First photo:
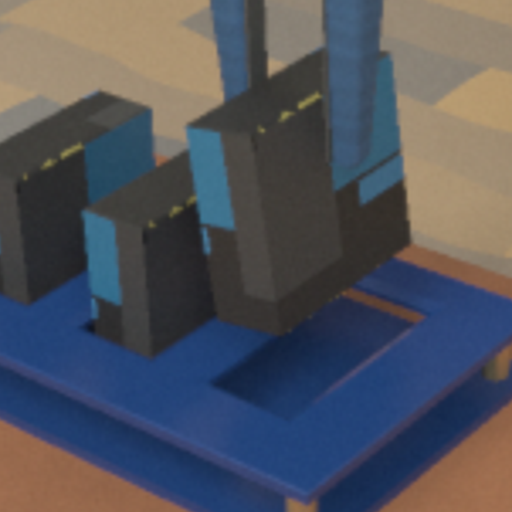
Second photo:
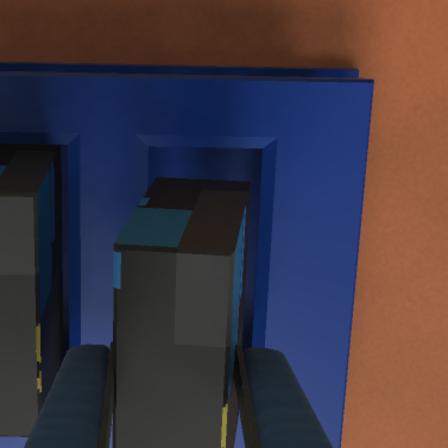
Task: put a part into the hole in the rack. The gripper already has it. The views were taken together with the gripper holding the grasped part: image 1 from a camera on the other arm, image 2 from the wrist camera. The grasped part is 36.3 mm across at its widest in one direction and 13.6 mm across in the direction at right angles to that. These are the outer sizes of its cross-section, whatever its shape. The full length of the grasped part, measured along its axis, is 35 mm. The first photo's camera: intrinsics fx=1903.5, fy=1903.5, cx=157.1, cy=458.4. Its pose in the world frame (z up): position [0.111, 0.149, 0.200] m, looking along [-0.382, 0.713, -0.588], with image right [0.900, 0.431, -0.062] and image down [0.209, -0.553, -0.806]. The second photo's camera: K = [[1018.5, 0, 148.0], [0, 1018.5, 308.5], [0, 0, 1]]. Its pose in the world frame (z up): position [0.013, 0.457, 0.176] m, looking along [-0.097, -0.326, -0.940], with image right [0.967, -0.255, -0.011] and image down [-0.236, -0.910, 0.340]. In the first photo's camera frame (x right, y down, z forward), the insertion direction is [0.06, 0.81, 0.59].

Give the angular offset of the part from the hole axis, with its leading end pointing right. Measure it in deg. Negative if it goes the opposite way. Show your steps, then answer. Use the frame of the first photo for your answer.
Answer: Leading end at [316, 283]
30 mm back along its center line: [294, 117]
If it were straight, that would be at [314, 122]
The difference has a component of 20.3 px left
At about 6.24 px/mm, that's 20.3 / 6.24 = 3.3 mm
Its rear end leans asin(3.3 / 30) = 6° that way, so its leading end points right
=> 6

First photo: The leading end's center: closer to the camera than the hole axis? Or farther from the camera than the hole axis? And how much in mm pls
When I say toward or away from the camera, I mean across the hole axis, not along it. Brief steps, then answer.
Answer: The first photo: leading end at [316, 283], hole at [321, 341]
The second photo: leading end at [199, 298], hole at [201, 274]
Let g be the gap along the axis, d the offset away from the first photo's camera, and s the offset to the right in the first photo
s ≈ -0.6 mm
In the first photo it looks 9.8 mm out along the axis: 0.84 g + 0.54 d = 9.8
In the second photo it looks 3.4 mm out along the axis: 0.31 g - 0.83 d - 0.47 s = 3.4
Solving: g = 11.4 mm, d = 0.5 mm
=> 0.5 mm farther

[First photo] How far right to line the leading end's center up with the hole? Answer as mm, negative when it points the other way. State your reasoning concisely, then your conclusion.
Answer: Leading end at [316, 283], hole at [321, 341]
Gap along the axis ≈ 11.3 mm
Pushed straight in, it lands at [317, 340]
Its miss has a component of 3.4 px left
Scale that way ≈ 5.81 px/mm
Offset = 3.4 / 5.81 = 0.6 mm
=> 0.6

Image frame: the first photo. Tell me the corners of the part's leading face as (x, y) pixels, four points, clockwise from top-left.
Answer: [222, 321], [349, 234], [408, 246], [280, 337]

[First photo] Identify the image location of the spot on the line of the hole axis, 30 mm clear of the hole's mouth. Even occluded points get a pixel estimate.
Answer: [319, 186]

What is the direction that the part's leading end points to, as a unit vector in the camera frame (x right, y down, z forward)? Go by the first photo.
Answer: [0.16, 0.84, 0.51]

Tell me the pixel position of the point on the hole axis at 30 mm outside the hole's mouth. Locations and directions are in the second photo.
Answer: [209, 344]

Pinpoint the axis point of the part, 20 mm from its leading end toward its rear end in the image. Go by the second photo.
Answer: [184, 348]

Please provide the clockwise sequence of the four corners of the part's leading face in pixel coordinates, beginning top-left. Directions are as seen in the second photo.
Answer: [160, 179], [247, 184], [236, 408], [155, 402]

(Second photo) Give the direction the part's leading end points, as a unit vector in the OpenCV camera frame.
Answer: [0.15, -0.34, 0.93]

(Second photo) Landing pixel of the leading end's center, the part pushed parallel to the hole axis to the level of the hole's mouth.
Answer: [196, 274]
